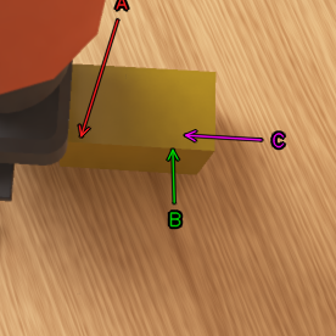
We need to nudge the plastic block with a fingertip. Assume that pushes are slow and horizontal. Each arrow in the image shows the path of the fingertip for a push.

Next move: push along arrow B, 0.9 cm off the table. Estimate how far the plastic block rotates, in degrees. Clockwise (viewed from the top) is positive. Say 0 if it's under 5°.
-25

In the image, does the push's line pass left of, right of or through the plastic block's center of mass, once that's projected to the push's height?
Right of it

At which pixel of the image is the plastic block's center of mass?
(133, 121)

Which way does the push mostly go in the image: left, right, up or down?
up

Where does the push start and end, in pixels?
From (174, 203) to (172, 150)
